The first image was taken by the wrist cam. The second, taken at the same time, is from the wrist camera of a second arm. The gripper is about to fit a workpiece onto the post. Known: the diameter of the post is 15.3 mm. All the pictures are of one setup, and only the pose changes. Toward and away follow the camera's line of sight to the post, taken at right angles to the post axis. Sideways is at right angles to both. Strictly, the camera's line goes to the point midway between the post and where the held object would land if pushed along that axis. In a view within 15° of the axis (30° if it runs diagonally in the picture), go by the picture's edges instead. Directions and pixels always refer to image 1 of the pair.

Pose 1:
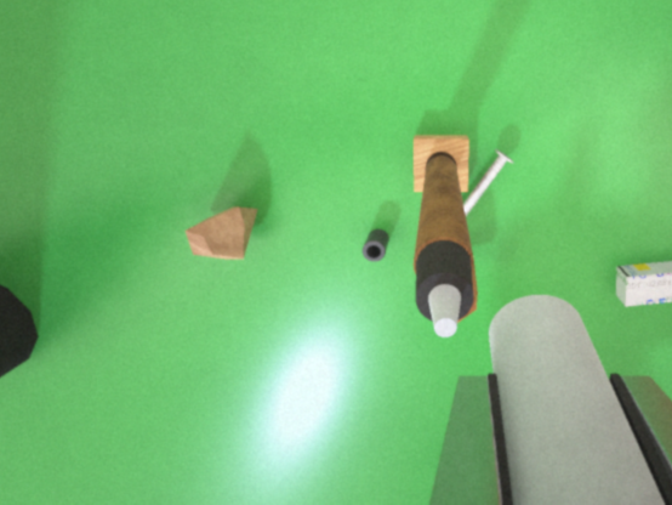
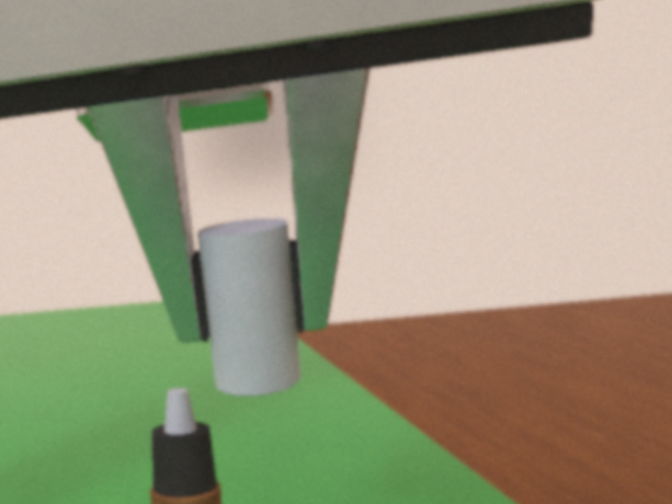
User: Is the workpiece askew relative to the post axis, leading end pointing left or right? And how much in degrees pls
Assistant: Right, 4°
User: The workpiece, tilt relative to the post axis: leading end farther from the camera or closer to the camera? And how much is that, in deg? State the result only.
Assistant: Closer, 5°
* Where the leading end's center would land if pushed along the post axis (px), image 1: (533, 326)

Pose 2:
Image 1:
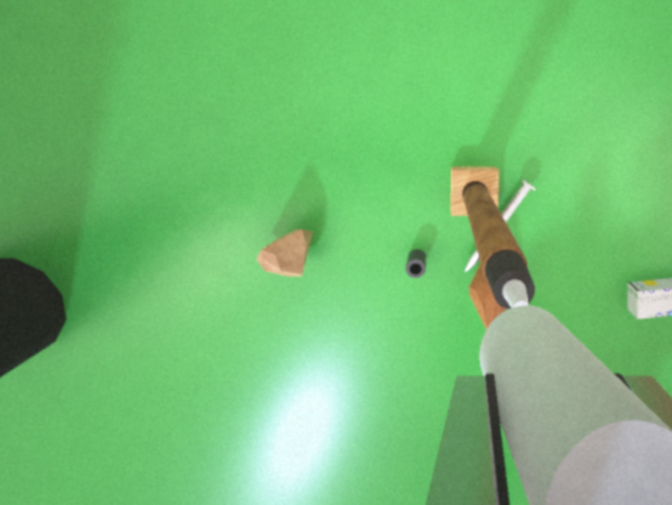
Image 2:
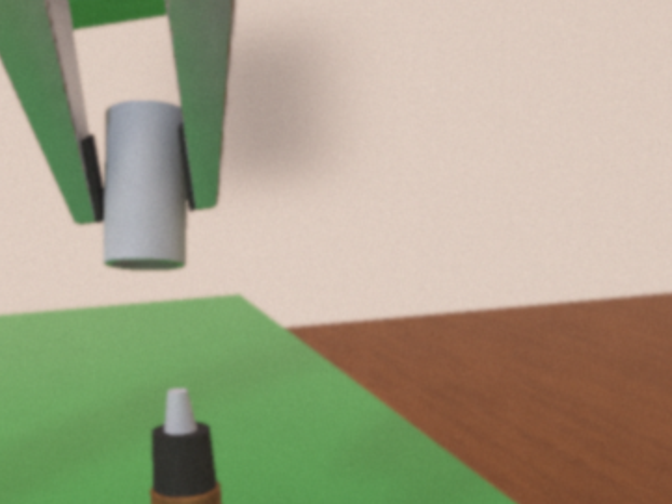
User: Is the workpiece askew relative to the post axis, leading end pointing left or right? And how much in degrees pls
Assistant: Left, 8°
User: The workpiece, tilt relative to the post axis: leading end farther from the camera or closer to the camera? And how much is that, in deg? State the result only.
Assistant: Farther, 12°
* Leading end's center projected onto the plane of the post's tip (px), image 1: (499, 280)
